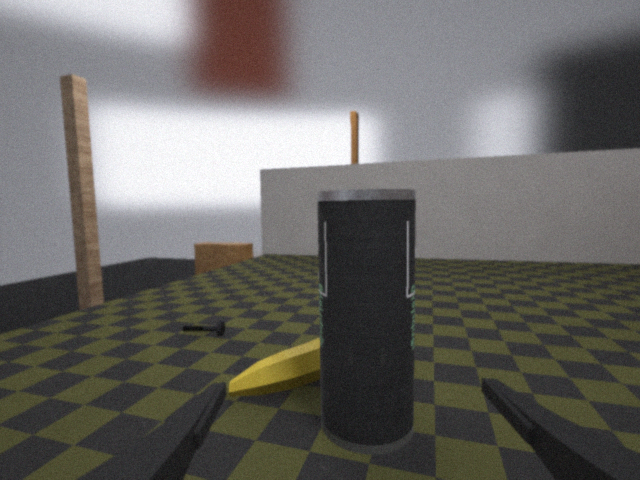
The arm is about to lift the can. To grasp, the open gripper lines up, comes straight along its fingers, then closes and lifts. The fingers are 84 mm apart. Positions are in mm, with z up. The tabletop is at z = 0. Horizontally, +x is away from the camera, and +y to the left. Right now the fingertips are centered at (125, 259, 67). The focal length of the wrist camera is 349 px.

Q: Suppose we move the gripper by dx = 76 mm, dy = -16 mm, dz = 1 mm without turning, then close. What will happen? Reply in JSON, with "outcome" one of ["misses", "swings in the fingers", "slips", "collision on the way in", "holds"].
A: {"outcome": "holds"}

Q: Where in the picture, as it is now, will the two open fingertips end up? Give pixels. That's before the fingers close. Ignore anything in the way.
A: (293, 313) and (446, 310)

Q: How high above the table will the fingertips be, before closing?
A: 68 mm

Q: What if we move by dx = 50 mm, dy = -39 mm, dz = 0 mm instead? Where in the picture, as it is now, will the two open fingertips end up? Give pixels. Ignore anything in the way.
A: (337, 332) and (516, 329)

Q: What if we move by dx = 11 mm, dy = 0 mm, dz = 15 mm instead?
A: (232, 332) and (468, 328)

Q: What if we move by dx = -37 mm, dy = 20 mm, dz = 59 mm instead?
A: (72, 212) and (475, 205)

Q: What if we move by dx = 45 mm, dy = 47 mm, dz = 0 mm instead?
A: (151, 339) and (334, 336)
